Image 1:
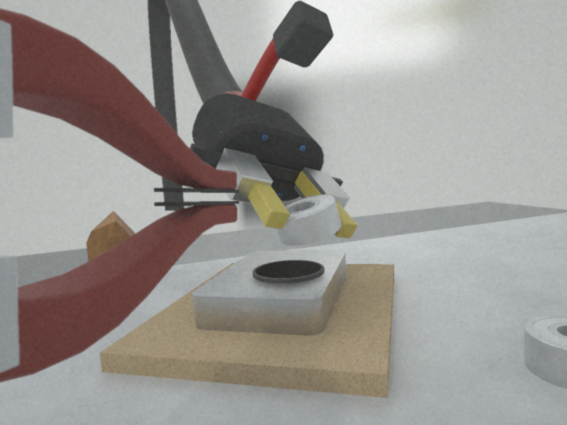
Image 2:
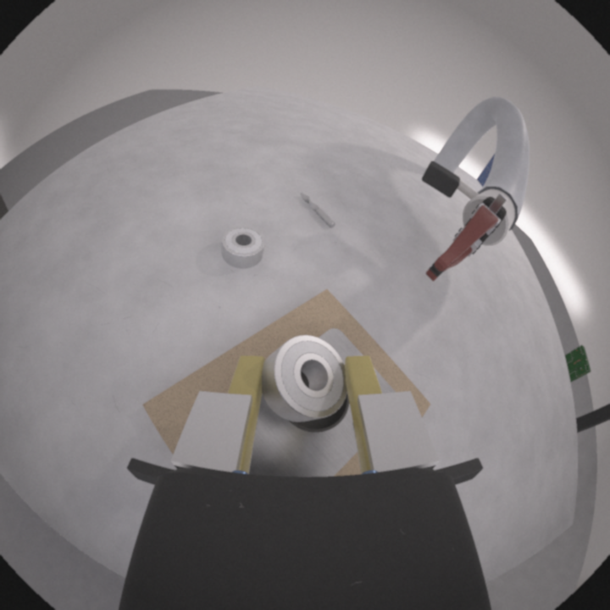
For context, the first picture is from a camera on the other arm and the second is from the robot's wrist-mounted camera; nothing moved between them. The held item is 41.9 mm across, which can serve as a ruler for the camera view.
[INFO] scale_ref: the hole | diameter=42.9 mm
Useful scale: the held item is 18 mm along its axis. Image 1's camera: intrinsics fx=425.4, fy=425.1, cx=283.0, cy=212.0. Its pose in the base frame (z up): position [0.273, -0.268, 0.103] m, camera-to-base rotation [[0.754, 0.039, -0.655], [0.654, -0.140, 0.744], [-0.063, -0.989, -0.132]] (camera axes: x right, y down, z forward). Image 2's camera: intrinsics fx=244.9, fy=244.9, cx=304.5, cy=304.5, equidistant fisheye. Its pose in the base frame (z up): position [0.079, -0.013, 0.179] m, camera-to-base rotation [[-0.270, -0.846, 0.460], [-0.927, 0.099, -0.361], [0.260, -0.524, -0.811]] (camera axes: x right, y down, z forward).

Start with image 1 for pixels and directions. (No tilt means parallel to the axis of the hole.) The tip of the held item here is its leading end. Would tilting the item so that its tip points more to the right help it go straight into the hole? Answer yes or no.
no
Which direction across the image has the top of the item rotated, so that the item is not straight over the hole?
Left
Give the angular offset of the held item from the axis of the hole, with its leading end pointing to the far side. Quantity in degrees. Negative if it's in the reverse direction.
+9.7
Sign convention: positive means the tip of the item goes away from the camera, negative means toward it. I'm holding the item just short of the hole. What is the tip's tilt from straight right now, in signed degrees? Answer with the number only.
9.7
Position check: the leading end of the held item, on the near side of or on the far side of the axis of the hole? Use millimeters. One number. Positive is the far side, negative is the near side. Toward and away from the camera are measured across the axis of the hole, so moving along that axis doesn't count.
+9
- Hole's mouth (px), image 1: (288, 268)
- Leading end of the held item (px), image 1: (310, 231)
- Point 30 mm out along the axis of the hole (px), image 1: (285, 222)
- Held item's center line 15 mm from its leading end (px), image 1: (304, 210)
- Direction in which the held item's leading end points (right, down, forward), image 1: [0.28, 0.92, 0.28]
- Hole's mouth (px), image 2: (316, 396)
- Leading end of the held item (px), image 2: (296, 383)
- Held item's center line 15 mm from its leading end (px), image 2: (311, 376)
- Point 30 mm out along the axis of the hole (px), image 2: (333, 384)
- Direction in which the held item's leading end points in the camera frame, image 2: [-0.51, 0.48, 0.71]
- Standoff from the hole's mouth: 22 mm
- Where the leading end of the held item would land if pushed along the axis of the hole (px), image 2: (288, 391)
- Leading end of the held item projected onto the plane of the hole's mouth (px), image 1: (312, 263)
